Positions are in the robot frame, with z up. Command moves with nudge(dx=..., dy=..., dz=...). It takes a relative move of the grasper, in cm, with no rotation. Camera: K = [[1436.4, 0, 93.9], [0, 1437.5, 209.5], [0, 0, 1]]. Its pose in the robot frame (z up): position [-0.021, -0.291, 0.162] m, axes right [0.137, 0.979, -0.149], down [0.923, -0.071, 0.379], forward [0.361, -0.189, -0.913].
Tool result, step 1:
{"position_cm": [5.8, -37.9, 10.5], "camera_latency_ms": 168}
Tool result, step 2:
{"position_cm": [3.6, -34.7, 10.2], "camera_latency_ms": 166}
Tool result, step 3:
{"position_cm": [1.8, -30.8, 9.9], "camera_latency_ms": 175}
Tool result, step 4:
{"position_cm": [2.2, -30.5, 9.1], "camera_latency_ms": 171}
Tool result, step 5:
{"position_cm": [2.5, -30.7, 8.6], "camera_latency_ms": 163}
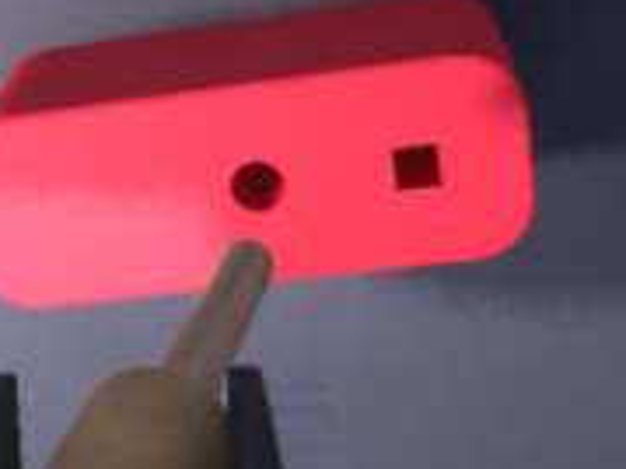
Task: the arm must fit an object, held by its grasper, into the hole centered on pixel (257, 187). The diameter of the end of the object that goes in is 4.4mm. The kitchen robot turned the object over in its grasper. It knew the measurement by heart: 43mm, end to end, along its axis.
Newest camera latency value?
163 ms
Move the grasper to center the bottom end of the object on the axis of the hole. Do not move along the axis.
nudge(dx=0.6, dy=-0.1, dz=0.0)
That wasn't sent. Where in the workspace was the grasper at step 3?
[1.8, -30.8, 9.9]
